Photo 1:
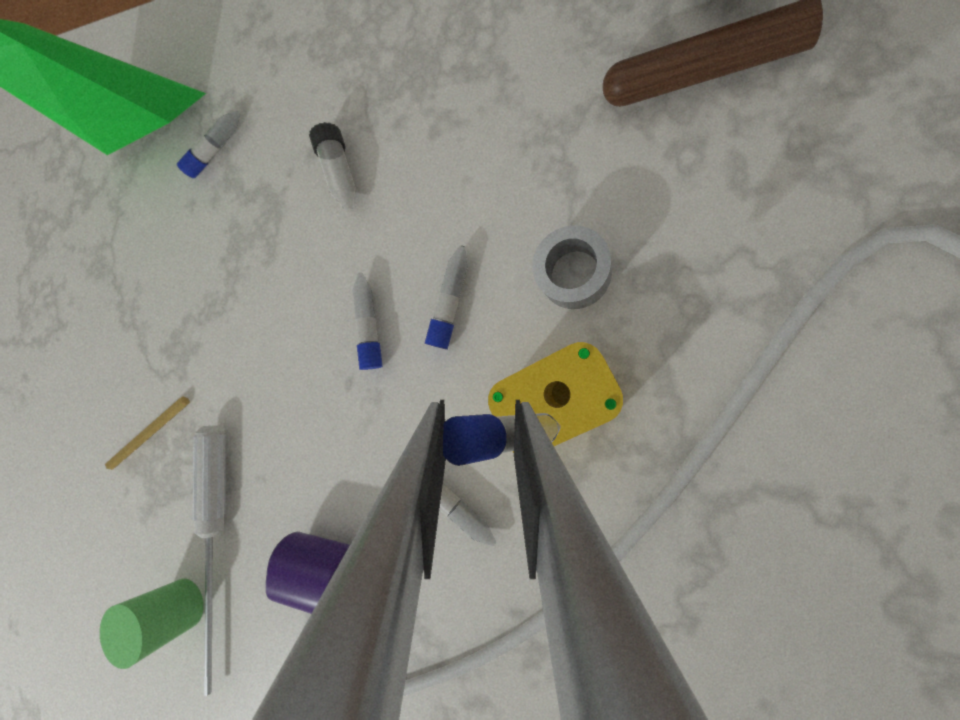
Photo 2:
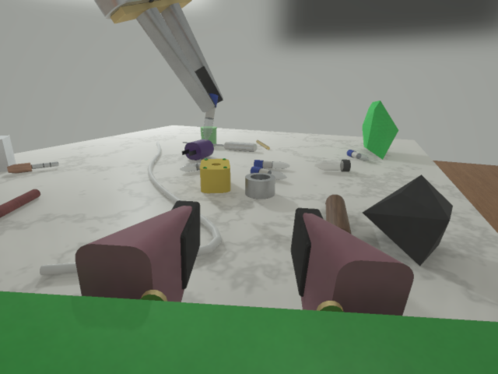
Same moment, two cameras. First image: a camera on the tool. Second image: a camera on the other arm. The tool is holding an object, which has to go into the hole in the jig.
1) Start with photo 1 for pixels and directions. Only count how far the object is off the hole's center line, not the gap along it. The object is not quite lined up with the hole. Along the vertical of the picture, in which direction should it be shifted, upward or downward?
Upward
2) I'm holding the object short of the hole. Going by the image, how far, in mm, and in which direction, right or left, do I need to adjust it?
3.7 mm, left
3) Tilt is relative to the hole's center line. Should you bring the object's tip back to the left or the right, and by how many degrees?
The left, 20°
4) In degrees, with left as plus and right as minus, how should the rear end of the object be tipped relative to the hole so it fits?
-20°
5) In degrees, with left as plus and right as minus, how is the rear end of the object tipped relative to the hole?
+20°
